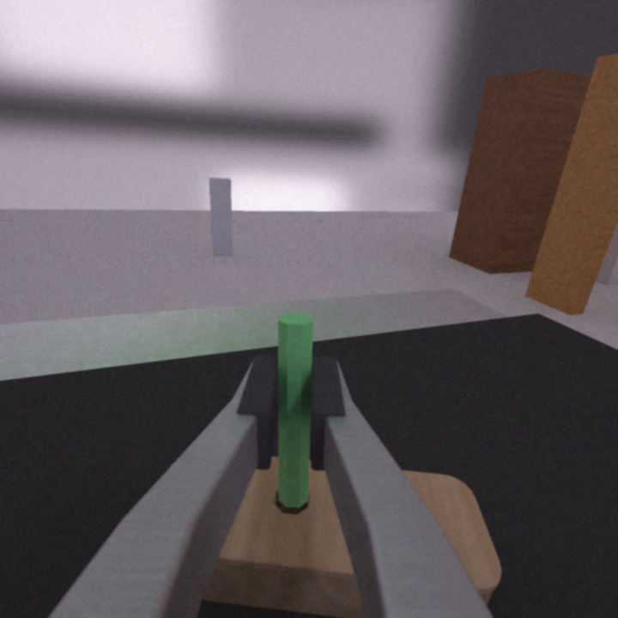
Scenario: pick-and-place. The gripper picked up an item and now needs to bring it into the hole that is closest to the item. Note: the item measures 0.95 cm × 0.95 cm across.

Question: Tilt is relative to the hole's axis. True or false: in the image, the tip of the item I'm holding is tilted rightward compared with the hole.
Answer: True
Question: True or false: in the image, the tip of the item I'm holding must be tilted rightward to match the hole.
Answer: False
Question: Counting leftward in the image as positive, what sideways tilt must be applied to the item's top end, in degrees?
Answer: -2°
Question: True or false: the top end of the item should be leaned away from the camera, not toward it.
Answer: False
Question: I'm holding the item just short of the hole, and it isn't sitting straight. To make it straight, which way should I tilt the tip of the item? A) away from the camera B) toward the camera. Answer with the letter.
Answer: A
